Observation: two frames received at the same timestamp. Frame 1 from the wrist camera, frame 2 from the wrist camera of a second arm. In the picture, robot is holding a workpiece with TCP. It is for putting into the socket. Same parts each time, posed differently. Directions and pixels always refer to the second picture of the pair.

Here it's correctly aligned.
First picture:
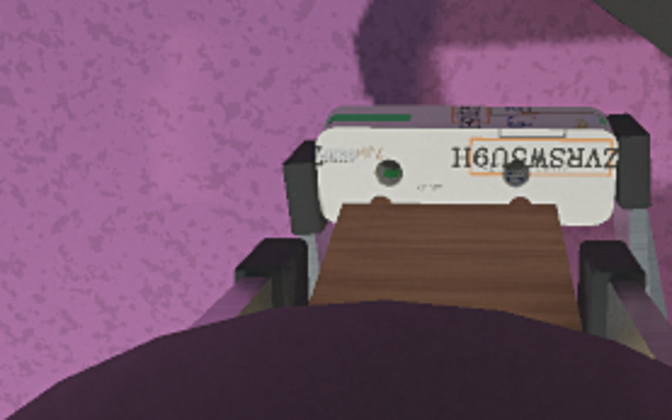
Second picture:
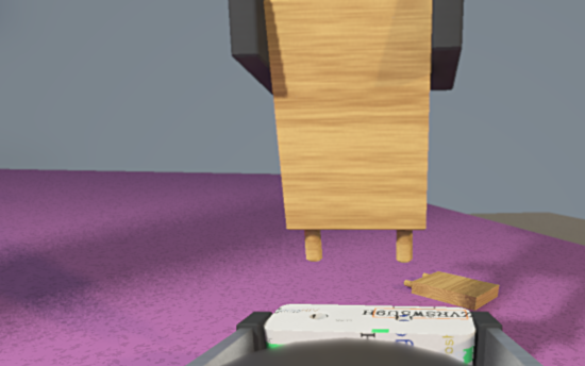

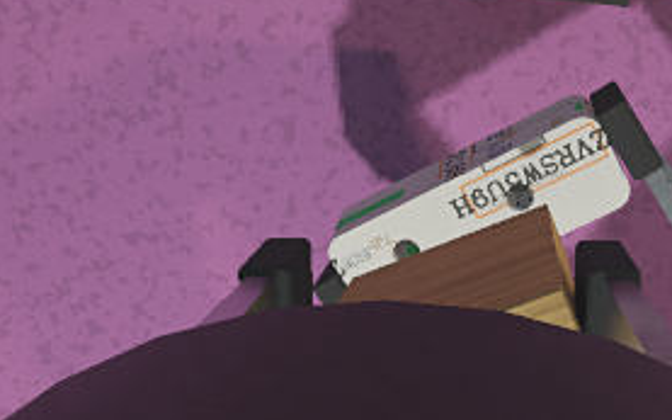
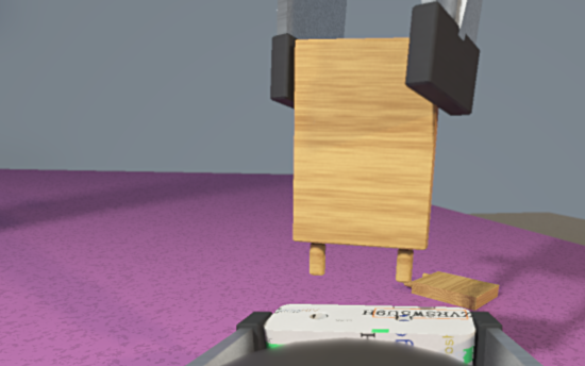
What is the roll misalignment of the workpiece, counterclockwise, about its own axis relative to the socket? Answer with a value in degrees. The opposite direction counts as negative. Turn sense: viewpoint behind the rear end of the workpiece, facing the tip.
-5.7
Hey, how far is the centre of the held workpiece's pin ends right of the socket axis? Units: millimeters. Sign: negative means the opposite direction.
-0.1
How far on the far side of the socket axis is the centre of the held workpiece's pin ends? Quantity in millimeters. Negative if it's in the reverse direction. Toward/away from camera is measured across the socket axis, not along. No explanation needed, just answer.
0.1
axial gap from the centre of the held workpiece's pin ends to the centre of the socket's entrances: 12.4 mm

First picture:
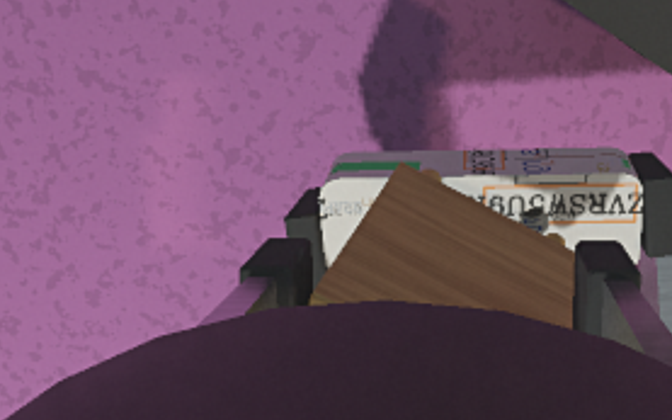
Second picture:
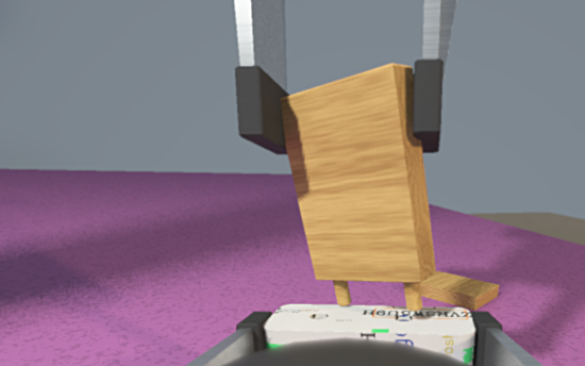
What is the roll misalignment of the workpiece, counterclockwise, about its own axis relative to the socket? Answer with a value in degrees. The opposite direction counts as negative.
-27.2
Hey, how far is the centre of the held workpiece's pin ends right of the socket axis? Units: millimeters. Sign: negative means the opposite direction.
5.5
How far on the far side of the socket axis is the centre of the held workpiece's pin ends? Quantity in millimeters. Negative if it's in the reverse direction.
2.8
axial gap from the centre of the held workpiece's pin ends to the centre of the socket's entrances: 2.2 mm

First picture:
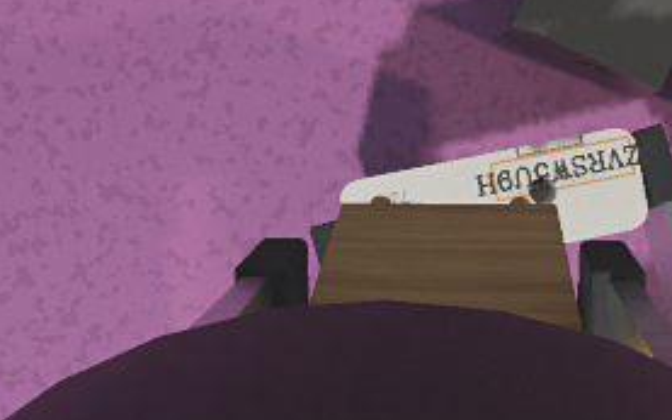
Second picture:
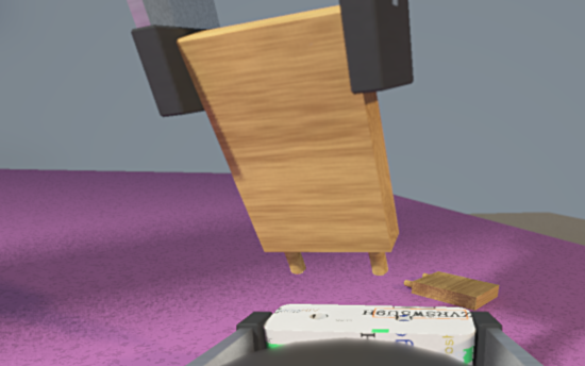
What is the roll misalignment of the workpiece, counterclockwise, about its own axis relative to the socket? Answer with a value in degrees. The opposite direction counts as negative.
-11.2
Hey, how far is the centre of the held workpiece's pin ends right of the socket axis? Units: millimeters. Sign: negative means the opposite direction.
-6.2
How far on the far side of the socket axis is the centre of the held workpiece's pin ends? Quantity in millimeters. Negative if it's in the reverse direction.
2.4
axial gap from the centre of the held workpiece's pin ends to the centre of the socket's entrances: 14.2 mm
